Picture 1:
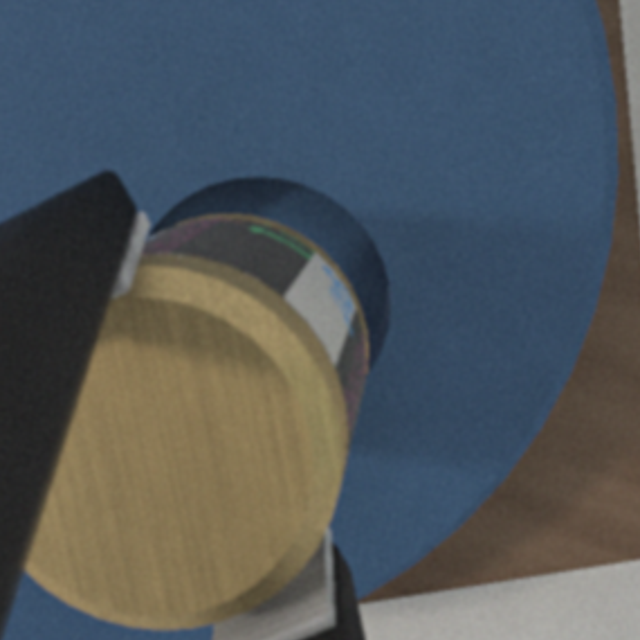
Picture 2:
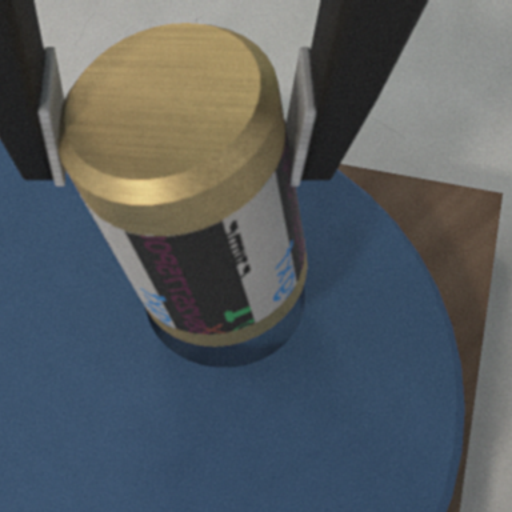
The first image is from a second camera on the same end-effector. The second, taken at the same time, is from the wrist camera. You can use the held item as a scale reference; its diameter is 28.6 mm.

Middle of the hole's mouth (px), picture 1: [260, 306]
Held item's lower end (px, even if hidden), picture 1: [235, 347]
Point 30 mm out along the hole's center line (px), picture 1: [242, 411]
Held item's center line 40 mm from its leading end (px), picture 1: [155, 452]
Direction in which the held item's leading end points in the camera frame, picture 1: [0.07, -0.24, 0.97]
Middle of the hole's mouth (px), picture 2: [224, 294]
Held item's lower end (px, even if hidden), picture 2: [224, 276]
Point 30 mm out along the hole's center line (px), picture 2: [222, 194]
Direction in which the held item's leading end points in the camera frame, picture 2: [0.24, 0.41, 0.88]
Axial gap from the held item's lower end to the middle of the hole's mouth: 1.05 cm
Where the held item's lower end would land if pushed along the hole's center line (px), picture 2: [224, 305]
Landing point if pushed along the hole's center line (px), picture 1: [242, 314]
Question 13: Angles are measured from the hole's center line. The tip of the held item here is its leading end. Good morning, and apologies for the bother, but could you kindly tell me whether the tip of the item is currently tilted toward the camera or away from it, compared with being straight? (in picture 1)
Away
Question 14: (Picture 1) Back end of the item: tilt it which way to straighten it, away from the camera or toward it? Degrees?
Away from the camera, 8°
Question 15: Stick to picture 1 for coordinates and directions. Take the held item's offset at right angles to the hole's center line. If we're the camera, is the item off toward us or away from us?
away from us
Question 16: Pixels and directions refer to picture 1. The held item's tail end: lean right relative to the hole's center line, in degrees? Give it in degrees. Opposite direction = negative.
-6
